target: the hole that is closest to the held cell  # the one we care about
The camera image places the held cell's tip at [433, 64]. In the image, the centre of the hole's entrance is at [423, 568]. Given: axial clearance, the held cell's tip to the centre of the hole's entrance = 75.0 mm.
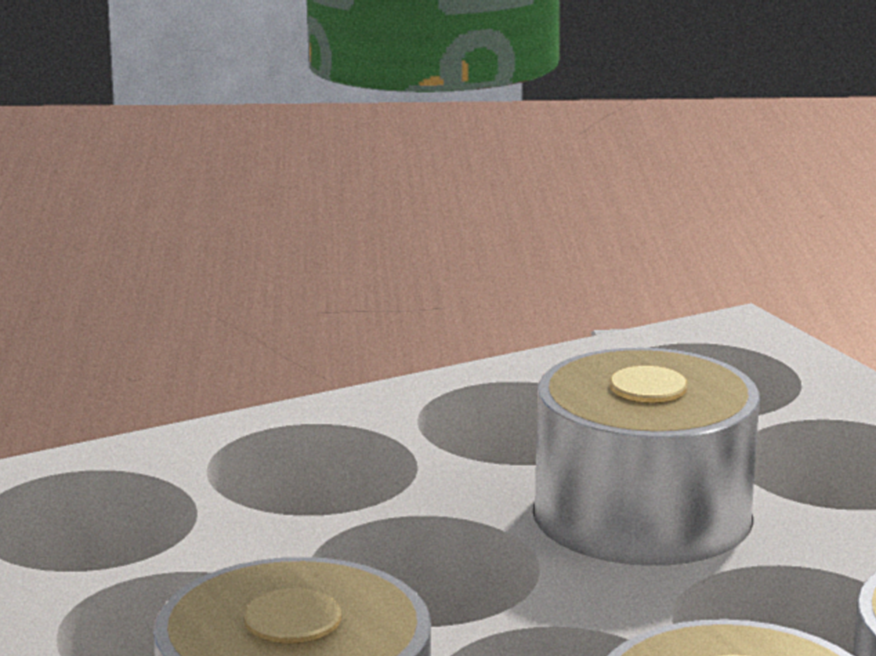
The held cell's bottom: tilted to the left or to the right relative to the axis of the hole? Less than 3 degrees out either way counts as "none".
none
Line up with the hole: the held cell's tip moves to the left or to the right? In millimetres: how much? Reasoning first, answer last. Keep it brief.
Bottom at [433, 64], hole at [423, 568]
Gap along the axis ≈ 75.0 mm
Pushed straight in, it lands at [431, 567]
Its miss has a component of 7.6 px to the right
Scale that way ≈ 6.89 px/mm
Offset = 7.6 / 6.89 = 1.1 mm
Answer: 1.1 mm left
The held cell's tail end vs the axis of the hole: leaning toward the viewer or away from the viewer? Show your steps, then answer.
If it were straight, the held cell would be seen about 75° from end-on
It's seen about 77° from end-on
Its tail end leans 77 - 75 = 2° away from the viewer, so its bottom points toward the viewer
Answer: Away
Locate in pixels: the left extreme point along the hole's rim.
[308, 568]
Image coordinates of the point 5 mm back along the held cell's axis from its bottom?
[432, 27]
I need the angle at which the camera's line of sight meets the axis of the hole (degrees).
61
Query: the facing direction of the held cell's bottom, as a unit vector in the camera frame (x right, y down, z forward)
[0.02, 0.94, 0.34]
